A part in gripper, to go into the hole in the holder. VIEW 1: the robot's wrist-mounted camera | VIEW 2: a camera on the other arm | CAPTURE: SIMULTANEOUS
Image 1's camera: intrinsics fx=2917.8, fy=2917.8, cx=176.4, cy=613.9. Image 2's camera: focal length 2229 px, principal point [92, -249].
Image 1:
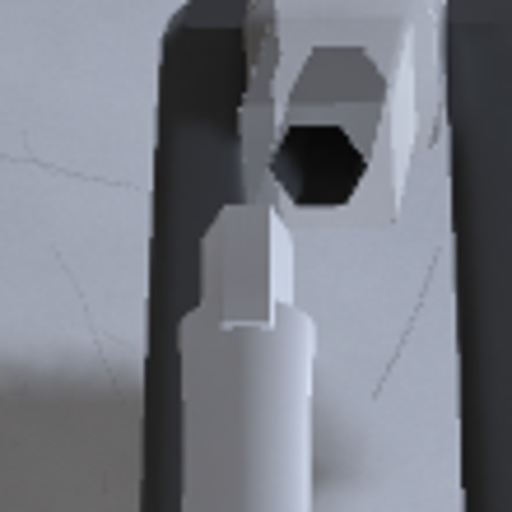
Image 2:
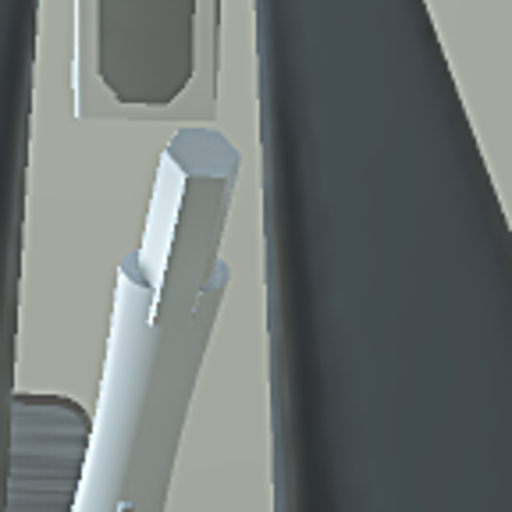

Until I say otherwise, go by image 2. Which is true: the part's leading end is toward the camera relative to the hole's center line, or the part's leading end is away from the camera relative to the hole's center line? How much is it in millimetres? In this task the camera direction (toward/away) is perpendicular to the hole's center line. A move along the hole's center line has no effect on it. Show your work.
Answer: Image 2: tip at [202, 152], hole at [145, 75]
Image 1: tip at [247, 236], hole at [318, 166]
Let g be the gap along the axis, d the offset away from image 2's camera, and s the offset to the right in image 2
s ≈ 3.7 mm
In image 2 it looks 4.7 mm out along the axis: 0.73 g - 0.69 d + 0.01 s = 4.7
In image 1 it looks 4.9 mm out along the axis: 0.47 g - 0.84 d + 0.28 s = 4.9
Solving: g = 4.3 mm, d = -2.2 mm
=> 2.2 mm toward

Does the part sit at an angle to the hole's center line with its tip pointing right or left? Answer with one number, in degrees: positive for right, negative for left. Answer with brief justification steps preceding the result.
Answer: Tip at [202, 152]
30 mm back along its center line: [131, 455]
If it were straight, that would be at [192, 457]
The difference has a component of 60.5 px left
At about 14.23 px/mm, that's 60.5 / 14.23 = 4.3 mm
Its rear end leans asin(4.3 / 30) = 8° that way, so its tip points right
=> 8

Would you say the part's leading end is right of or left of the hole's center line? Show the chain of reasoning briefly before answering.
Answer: Tip at [202, 152], hole at [145, 75]
Gap along the axis ≈ 4.5 mm
Pushed straight in, it lands at [204, 100]
Its miss has a component of 59.3 px right
Scale that way ≈ 16.17 px/mm
Offset = 59.3 / 16.17 = 3.7 mm
=> Right
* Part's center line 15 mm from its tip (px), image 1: [246, 370]
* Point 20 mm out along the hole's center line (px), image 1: [269, 341]
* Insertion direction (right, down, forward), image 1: [0.16, -0.58, 0.80]
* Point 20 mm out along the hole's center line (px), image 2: [142, 293]
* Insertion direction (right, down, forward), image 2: [0.00, -0.82, -0.57]
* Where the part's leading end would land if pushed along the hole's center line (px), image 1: [258, 200]

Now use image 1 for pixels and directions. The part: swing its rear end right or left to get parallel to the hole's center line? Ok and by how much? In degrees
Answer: 8° left

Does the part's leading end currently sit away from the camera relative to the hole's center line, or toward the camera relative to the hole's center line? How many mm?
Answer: 3.2 mm away

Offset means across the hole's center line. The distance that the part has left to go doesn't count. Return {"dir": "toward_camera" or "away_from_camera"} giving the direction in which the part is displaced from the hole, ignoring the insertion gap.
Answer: {"dir": "away_from_camera"}
